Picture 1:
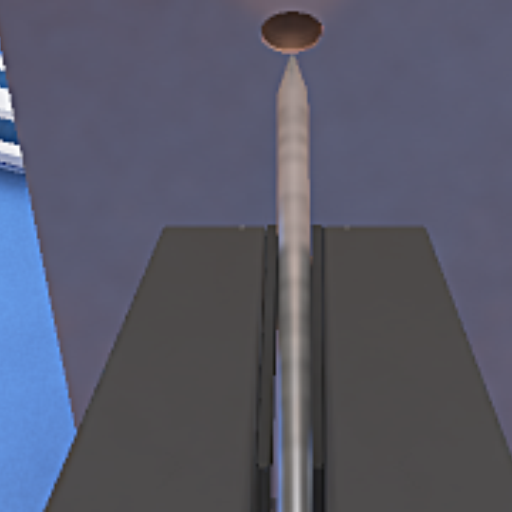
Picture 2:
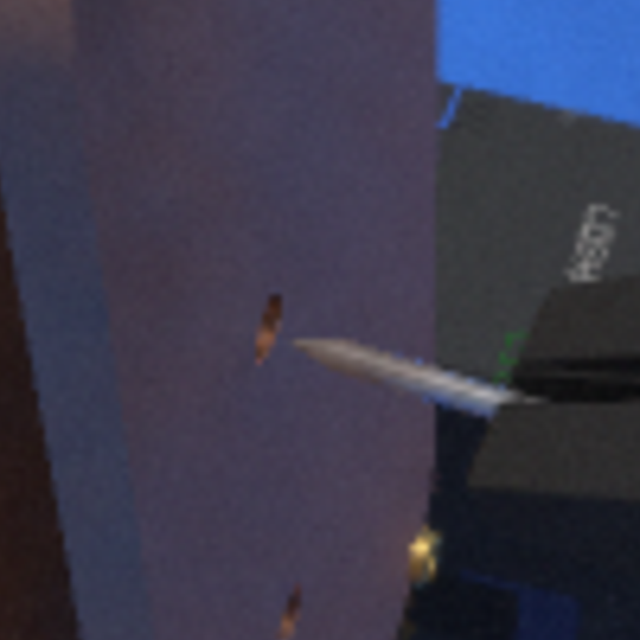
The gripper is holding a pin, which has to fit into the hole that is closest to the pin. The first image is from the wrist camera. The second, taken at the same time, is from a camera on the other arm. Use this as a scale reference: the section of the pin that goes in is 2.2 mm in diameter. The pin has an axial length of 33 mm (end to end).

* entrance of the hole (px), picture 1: [291, 32]
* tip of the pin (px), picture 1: [292, 56]
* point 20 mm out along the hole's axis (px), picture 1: [299, 286]
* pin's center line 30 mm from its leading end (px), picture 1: [296, 491]
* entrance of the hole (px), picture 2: [269, 326]
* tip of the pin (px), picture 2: [290, 340]
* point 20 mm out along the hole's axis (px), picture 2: [564, 403]
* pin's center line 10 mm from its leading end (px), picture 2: [435, 385]
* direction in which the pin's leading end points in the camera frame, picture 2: [-0.95, -0.29, 0.07]
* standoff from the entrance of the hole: 1.4 mm
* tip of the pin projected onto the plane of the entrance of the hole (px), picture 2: [270, 335]
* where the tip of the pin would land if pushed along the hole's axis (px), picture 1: [291, 41]

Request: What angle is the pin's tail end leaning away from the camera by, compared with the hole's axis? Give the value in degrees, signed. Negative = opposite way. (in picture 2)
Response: 1

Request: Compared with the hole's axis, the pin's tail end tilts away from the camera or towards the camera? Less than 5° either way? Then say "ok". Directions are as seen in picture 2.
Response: ok

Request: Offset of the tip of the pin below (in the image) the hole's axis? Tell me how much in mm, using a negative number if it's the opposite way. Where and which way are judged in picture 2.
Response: 0.6

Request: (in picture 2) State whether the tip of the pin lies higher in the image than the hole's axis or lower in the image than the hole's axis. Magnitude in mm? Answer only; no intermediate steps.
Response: lower, 0.6 mm

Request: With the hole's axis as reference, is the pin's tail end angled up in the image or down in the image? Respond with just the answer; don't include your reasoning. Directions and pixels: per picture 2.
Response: down

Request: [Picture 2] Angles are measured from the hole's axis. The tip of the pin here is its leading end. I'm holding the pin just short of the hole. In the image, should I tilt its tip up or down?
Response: Down

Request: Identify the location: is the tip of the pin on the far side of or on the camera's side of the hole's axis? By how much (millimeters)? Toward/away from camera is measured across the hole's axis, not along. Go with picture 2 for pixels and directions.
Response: far side, 0.8 mm

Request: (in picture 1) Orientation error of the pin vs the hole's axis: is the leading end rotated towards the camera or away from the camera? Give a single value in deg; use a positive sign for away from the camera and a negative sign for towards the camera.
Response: -2

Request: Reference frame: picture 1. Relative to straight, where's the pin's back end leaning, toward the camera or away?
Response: It's leaning away from the camera.
